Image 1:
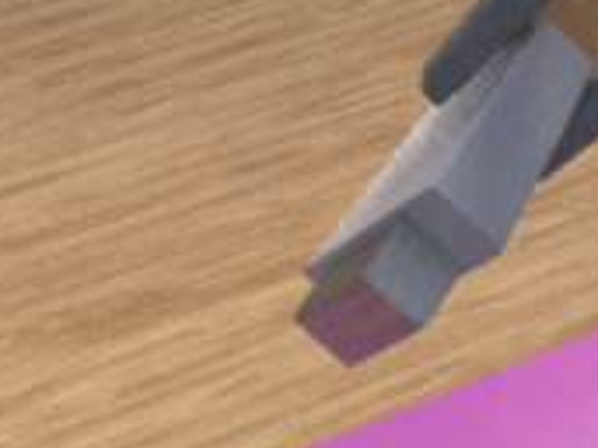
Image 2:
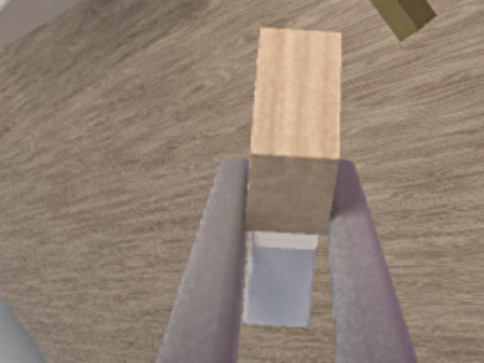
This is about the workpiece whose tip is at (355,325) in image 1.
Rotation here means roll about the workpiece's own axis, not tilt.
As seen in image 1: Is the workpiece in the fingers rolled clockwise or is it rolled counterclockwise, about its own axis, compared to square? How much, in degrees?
Counterclockwise, 3°

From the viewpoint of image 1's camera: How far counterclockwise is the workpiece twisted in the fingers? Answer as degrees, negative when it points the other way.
+3

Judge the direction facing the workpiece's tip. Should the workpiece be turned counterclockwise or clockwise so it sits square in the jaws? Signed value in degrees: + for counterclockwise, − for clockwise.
-3
